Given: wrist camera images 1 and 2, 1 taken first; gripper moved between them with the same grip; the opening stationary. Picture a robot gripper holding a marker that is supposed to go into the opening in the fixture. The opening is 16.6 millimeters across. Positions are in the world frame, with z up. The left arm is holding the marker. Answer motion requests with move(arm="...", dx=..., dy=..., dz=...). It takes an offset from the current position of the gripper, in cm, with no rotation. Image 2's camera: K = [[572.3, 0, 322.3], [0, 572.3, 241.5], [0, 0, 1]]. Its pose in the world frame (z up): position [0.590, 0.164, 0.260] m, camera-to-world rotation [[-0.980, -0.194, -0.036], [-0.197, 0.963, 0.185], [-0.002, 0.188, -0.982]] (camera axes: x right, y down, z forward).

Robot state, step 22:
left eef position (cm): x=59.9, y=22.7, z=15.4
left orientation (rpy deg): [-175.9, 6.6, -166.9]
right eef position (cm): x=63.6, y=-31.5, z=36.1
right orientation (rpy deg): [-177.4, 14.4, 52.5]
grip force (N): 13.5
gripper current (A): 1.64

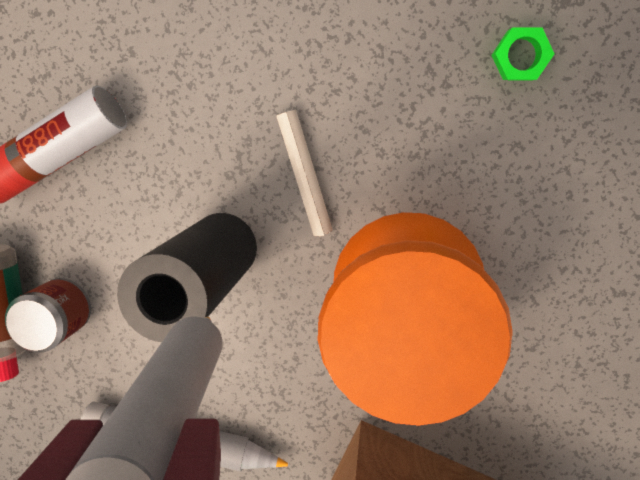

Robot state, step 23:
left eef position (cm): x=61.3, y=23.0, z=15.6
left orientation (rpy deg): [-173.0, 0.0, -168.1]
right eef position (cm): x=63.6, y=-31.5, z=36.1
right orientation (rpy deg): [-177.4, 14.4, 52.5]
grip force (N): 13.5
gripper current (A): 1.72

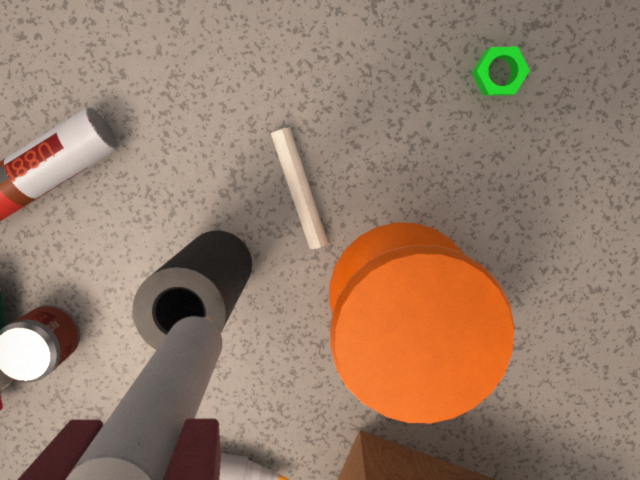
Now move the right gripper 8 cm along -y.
move(arm="right", dx=0.0, dy=-8.0, dz=0.0)

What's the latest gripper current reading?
1.72 A

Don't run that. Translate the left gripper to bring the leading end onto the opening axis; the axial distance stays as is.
move(arm="left", dx=1.1, dy=0.3, dz=0.0)
